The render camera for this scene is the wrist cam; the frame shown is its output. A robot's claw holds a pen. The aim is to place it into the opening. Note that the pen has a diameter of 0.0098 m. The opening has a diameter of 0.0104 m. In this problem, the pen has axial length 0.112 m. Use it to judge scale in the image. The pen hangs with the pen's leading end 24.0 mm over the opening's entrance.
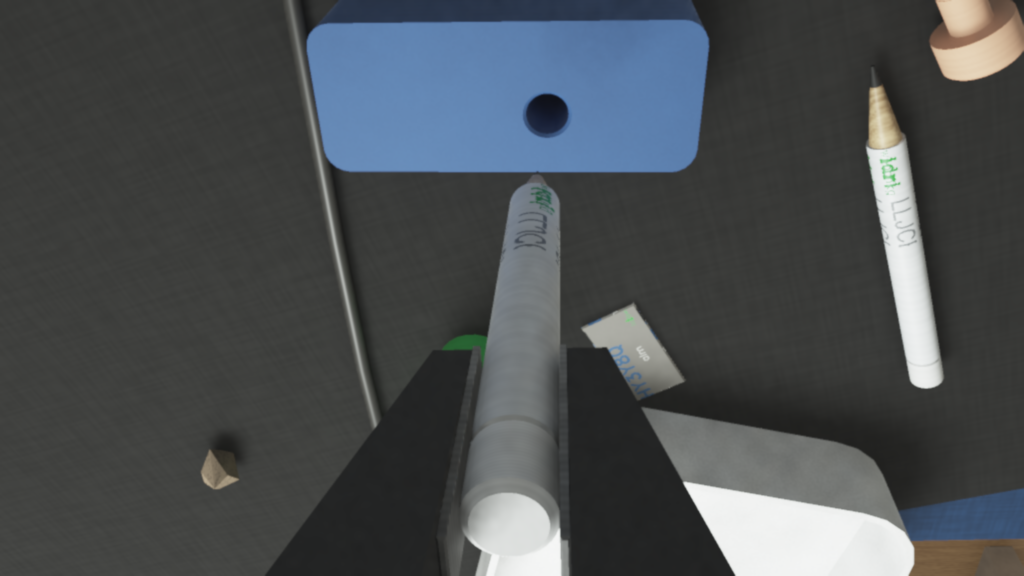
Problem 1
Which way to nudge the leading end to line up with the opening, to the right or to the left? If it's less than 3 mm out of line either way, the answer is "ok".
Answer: ok

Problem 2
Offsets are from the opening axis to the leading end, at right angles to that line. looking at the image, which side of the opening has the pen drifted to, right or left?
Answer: left

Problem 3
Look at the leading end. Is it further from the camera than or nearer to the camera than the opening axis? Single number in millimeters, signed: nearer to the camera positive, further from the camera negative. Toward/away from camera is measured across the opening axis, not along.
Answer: -3.8

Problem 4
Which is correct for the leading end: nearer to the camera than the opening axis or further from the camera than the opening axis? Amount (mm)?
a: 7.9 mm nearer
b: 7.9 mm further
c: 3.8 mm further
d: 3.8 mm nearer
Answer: c

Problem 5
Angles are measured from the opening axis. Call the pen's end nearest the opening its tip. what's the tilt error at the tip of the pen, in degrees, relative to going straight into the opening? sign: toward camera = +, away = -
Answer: -9.2°
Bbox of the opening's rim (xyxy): [526, 94, 568, 134]
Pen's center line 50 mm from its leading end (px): (530, 263)
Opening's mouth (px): (547, 115)
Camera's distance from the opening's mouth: 19.9 cm
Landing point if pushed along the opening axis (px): (540, 129)
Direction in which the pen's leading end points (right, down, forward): [0.05, -0.43, 0.90]
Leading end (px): (537, 173)
